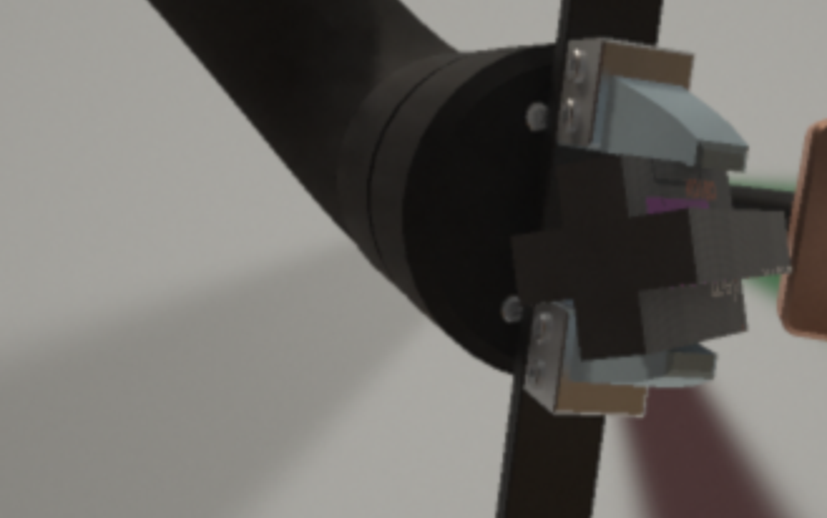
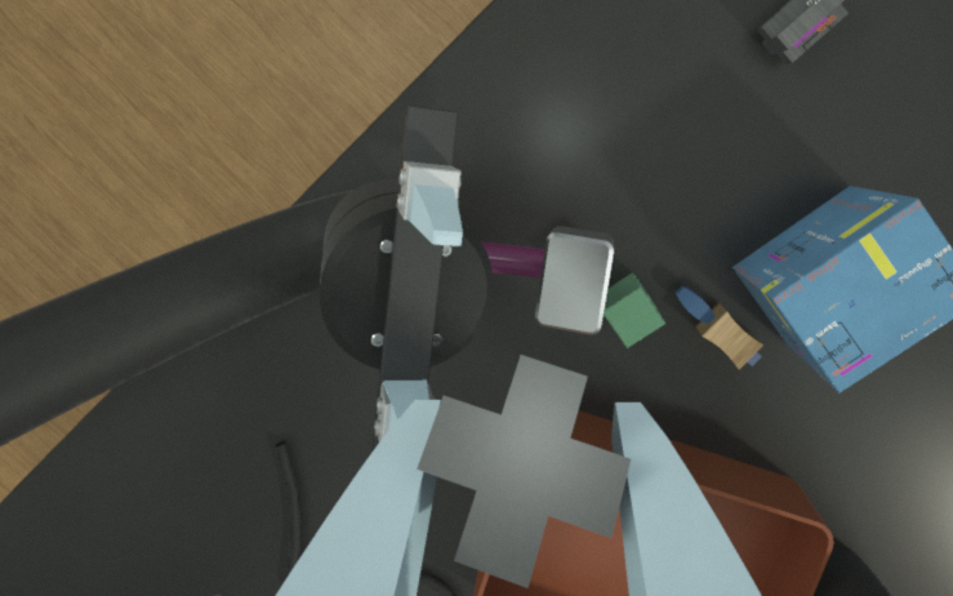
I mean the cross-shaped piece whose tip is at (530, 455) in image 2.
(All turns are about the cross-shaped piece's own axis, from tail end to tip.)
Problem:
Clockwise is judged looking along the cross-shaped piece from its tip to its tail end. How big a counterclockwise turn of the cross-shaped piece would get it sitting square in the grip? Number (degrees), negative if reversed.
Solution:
-17
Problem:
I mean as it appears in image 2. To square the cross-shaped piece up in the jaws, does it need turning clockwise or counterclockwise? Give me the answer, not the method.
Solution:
Counterclockwise
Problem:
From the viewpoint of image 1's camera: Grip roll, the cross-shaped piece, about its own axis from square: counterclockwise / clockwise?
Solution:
Counterclockwise
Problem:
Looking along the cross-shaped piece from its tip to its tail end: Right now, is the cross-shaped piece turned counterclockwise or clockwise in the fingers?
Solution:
Counterclockwise
